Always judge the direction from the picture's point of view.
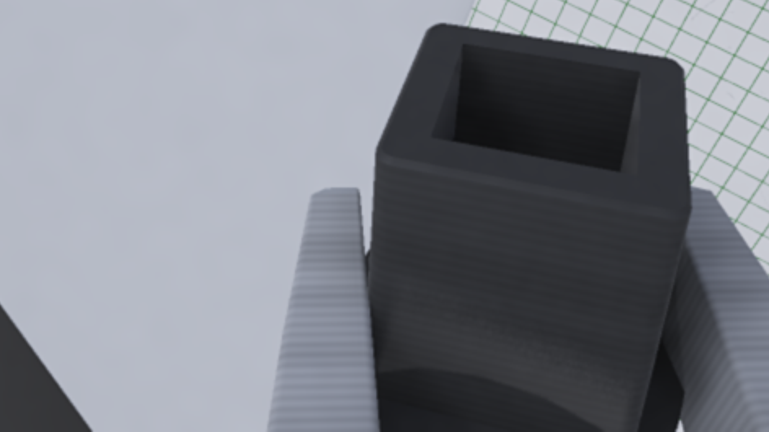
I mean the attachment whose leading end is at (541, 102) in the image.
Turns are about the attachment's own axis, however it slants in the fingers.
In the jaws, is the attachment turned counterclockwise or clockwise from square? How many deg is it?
Clockwise, 19 degrees
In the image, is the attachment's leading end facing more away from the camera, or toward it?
Toward
